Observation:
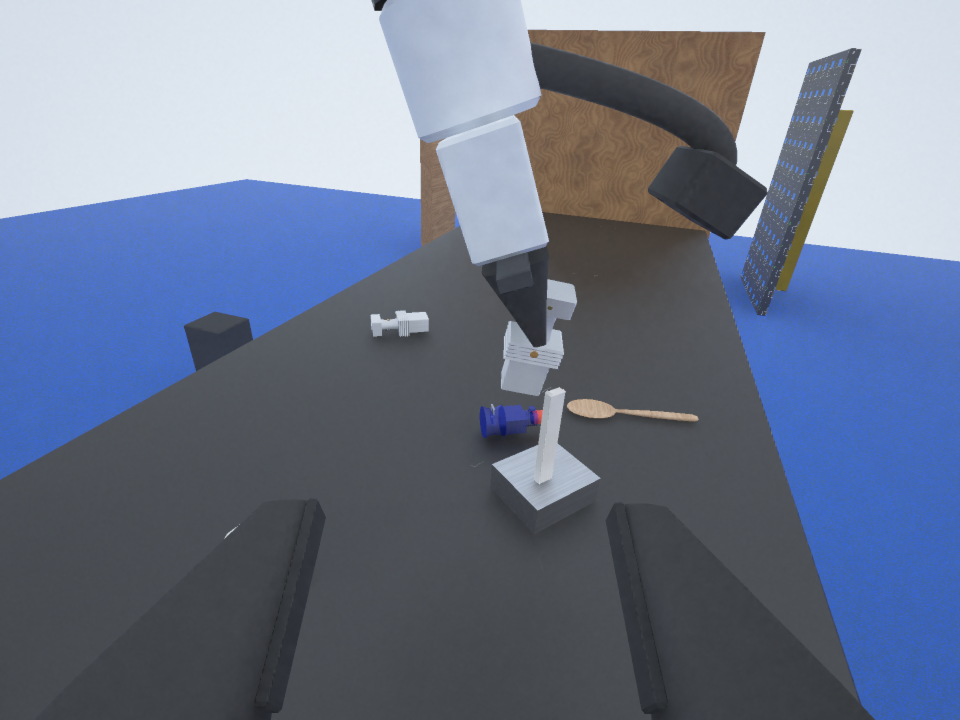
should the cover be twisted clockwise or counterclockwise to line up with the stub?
counterclockwise

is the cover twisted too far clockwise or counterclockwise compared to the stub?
clockwise

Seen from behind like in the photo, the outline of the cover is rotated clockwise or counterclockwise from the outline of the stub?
clockwise

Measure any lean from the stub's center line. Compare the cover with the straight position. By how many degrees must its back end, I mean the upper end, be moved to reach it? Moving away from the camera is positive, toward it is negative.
+10°

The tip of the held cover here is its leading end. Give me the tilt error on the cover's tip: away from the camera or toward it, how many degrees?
Away from the camera, 10°

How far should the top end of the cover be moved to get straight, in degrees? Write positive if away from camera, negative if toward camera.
+10°

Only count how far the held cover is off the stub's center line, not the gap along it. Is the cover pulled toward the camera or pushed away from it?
pulled

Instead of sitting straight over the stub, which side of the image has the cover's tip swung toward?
Left

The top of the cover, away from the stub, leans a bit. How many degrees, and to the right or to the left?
10° to the right

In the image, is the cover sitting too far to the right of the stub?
No
